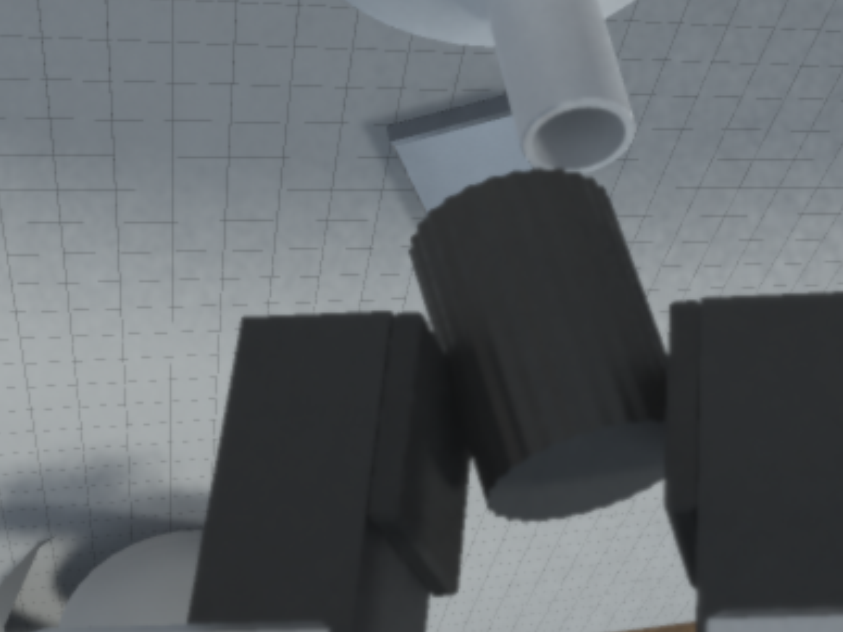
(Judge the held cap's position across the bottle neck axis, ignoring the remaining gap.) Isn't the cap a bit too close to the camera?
Yes
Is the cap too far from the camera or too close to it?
Too close to the camera, by 1.3 mm.
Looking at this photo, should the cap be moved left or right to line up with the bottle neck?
It should be moved right.
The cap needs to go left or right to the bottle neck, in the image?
Right
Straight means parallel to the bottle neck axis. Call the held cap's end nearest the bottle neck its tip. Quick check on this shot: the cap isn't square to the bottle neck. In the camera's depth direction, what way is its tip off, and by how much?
Toward the camera, 5°
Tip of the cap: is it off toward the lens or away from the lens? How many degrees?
Toward the lens, 5°
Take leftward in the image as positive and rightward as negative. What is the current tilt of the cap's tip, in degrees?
4°
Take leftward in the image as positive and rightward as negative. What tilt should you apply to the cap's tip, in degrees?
-4°
